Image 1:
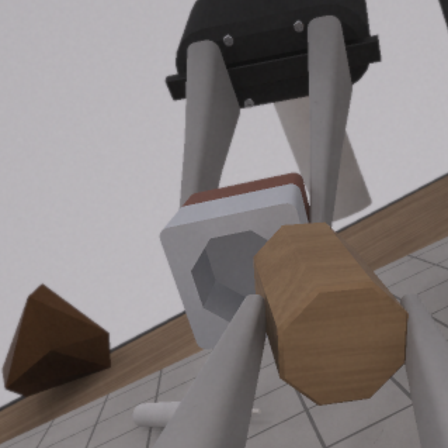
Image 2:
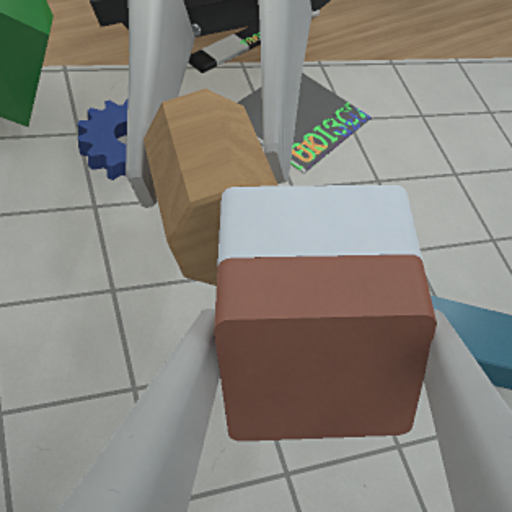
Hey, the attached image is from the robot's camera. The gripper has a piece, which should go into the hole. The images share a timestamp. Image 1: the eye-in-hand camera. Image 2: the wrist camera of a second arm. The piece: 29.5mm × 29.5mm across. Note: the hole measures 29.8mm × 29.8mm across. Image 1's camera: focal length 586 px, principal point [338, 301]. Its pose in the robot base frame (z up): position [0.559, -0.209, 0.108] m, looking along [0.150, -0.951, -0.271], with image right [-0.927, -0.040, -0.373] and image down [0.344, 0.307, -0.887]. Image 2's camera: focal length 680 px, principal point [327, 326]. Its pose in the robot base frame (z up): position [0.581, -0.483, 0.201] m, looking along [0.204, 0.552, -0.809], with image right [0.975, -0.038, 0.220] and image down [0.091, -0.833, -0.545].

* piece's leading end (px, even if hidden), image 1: [304, 271]
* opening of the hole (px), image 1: [244, 280]
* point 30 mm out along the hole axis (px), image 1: [228, 326]
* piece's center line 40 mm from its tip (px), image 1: [337, 331]
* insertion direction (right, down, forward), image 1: [-0.01, -0.42, 0.91]
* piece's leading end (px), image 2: [234, 243]
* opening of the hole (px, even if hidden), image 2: [313, 255]
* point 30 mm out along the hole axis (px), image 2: [307, 179]
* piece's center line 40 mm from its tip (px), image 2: [204, 153]
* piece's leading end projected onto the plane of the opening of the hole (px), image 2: [234, 254]
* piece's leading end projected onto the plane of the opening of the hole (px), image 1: [305, 266]
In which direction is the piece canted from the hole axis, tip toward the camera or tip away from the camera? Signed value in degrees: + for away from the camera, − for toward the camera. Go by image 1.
5
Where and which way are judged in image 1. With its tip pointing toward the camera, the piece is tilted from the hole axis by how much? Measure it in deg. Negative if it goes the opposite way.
-5
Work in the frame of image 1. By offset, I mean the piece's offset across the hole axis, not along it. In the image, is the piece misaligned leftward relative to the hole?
No
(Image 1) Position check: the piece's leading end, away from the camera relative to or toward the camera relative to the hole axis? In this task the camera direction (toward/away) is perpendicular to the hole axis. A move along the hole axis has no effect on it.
toward
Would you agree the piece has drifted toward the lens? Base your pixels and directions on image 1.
Yes
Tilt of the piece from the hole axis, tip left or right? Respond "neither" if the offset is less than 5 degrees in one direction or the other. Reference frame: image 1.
left
